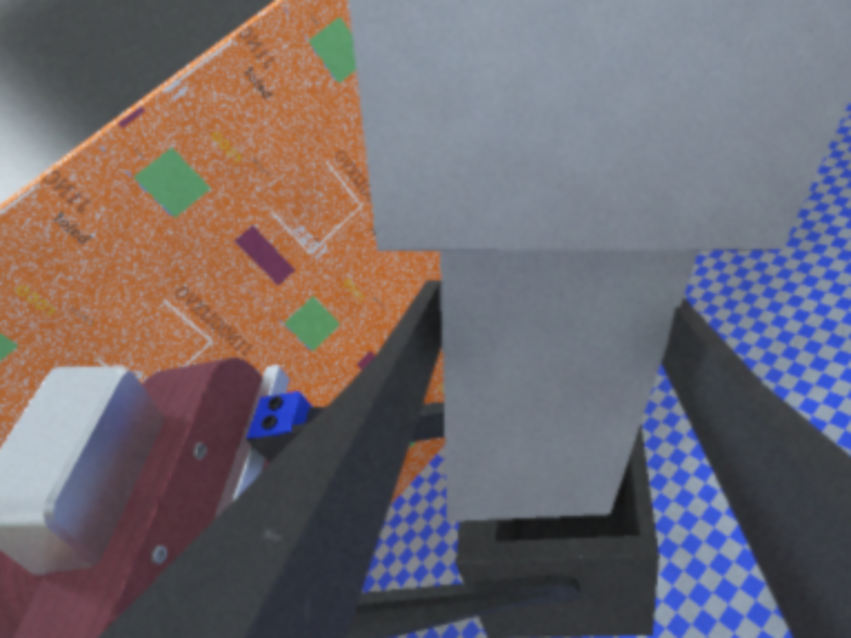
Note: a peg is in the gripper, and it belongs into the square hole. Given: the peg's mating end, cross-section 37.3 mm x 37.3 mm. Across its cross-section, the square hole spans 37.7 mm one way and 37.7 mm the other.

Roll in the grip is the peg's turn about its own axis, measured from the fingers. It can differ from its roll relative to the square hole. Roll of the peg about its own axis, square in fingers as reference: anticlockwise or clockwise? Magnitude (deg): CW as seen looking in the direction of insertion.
4.4° anticlockwise
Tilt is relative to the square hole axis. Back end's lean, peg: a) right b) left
a
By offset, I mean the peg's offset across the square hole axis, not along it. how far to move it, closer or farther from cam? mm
farther, 5 mm
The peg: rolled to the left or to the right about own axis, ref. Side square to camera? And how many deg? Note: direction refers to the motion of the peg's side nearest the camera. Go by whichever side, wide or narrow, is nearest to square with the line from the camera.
10.7° right
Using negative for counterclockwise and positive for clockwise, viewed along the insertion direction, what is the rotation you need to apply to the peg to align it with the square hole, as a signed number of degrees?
+4.9°
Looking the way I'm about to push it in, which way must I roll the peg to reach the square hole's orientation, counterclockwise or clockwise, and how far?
Clockwise, 4.9°.
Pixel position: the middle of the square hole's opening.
(564, 472)
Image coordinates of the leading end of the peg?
(522, 447)
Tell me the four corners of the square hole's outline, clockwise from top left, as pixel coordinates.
(500, 418), (625, 411), (640, 535), (495, 541)
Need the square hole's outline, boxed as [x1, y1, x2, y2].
[495, 411, 640, 541]
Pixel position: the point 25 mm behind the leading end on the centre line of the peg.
(530, 388)
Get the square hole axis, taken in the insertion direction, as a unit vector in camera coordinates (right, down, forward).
[0.10, 0.71, 0.70]
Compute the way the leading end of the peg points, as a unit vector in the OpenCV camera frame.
[-0.07, 0.71, 0.70]
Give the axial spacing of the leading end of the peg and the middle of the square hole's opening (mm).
25
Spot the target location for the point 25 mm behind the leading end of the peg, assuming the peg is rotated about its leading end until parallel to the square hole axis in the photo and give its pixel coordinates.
(511, 388)
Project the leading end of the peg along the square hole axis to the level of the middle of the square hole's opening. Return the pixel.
(532, 495)
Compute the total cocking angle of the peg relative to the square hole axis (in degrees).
9.9
